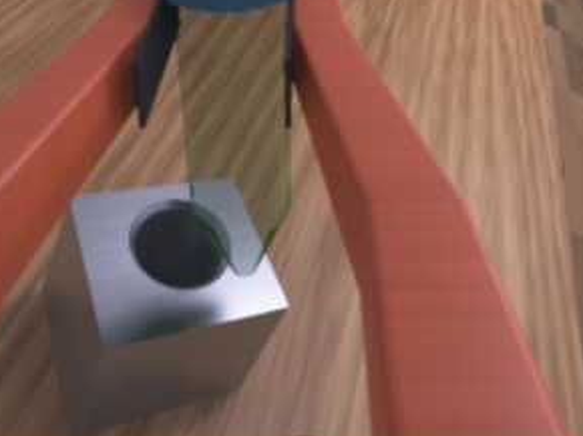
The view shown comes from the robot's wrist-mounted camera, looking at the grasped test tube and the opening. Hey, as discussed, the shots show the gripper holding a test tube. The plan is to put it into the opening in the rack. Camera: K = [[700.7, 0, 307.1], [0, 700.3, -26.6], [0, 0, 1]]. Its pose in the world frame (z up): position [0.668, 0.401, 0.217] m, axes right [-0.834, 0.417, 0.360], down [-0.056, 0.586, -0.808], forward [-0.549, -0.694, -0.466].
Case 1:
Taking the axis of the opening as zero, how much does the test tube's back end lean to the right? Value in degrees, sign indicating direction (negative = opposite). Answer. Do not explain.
-22

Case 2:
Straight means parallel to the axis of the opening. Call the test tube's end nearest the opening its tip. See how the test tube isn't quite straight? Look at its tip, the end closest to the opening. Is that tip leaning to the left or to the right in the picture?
Right

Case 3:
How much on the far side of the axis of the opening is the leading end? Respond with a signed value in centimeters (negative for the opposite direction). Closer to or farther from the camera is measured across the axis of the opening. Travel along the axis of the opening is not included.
-0.8

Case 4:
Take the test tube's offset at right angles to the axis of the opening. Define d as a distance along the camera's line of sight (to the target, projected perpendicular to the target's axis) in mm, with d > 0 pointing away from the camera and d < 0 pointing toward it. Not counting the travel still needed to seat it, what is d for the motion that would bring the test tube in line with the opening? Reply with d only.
8

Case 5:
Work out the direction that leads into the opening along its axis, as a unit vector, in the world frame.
[0.00, 0.00, -1.00]

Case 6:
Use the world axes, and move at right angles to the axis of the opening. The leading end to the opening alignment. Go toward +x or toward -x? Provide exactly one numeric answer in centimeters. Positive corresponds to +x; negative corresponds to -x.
+0.9

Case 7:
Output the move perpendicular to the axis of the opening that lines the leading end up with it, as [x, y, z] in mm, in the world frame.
[9.2, -18.7, 0.0]
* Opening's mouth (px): (181, 242)
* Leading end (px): (244, 267)
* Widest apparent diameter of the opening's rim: 91 px
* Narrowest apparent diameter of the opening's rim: 76 px
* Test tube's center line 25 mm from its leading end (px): (241, 196)
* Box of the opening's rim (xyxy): [135, 204, 224, 283]
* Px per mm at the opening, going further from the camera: 2.9
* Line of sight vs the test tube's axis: 43 degrees
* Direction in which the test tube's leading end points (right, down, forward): [0.00, 0.91, 0.42]
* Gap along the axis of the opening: 1.2 cm
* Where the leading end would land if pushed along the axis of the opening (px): (231, 293)
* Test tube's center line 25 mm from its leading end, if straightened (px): (275, 207)
